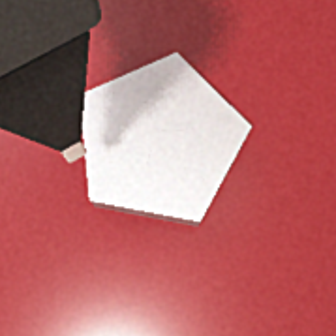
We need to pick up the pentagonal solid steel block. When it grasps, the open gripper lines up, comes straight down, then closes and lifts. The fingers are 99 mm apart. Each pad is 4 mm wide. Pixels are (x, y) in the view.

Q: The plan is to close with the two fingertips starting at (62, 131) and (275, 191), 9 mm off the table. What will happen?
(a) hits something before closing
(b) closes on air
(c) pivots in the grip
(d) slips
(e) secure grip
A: e
